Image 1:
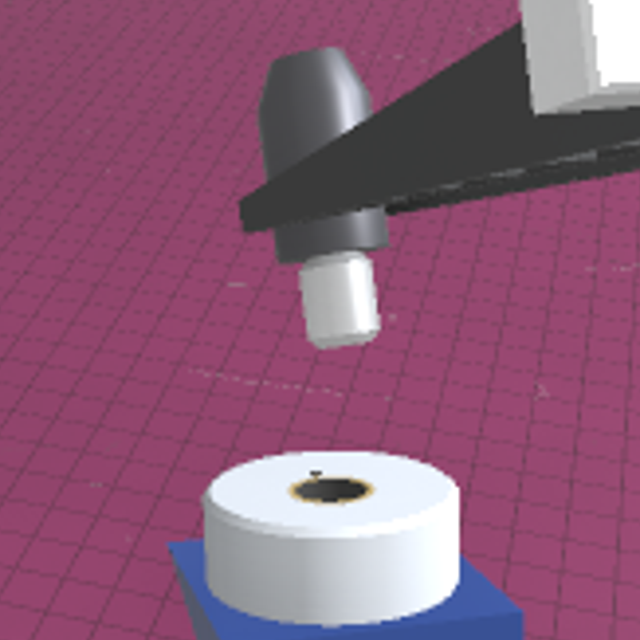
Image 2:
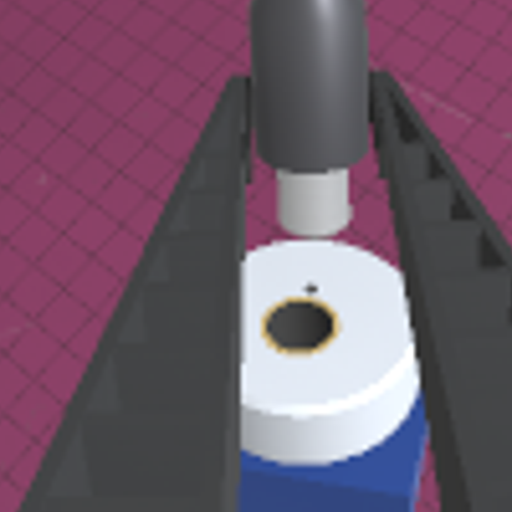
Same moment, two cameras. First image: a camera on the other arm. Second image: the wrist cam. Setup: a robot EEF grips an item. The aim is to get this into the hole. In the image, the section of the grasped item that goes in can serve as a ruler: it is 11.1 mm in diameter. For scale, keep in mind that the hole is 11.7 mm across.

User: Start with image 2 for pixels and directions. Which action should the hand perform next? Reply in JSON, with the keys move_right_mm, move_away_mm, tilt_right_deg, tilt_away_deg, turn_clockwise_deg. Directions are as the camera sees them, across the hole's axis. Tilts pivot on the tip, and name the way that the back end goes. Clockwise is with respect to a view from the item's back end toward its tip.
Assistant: {"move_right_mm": -3.4, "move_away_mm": -0.6, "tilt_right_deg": -1, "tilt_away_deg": -15, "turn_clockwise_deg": 0}
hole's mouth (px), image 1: x=331, y=490
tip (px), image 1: x=345, y=345
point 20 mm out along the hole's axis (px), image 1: x=329, y=367
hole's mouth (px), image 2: x=300, y=325
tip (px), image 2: x=314, y=227
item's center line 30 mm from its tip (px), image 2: x=308, y=51
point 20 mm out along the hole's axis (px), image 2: x=294, y=244
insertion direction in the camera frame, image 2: [0.04, 0.76, 0.65]
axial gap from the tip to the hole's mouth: 23 mm
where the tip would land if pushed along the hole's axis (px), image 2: x=319, y=322
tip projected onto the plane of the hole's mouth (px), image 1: x=347, y=485

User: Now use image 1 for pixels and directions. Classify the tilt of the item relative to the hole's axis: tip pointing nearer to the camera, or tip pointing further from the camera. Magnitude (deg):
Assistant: nearer, 13°
